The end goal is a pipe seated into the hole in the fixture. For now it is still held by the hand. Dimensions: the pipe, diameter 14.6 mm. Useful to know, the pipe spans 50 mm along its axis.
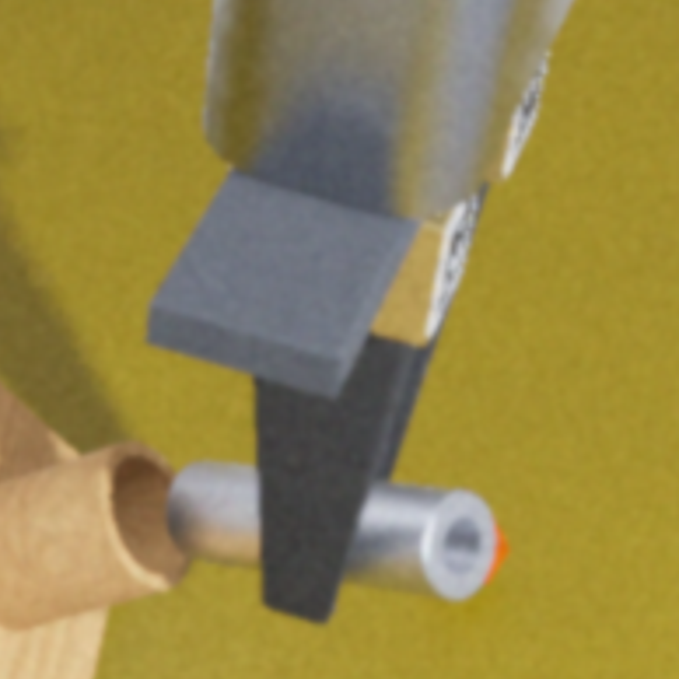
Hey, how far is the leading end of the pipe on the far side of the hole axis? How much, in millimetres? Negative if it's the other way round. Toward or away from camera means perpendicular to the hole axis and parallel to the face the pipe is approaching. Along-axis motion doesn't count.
7.0
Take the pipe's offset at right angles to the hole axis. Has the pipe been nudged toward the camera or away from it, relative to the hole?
Away from it
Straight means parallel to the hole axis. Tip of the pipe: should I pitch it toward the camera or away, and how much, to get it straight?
Toward, 14°
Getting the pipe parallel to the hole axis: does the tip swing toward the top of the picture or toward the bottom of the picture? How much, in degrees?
17° down
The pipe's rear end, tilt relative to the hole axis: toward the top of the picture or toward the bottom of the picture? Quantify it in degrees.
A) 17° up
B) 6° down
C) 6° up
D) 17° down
D
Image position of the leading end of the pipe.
[201, 511]
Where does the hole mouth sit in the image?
[148, 515]
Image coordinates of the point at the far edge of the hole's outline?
[182, 505]
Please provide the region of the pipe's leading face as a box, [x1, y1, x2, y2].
[165, 461, 236, 560]
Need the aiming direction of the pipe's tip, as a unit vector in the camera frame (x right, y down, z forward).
[-0.73, -0.18, 0.66]
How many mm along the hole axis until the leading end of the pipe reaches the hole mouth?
4.3 mm
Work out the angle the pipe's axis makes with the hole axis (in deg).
22
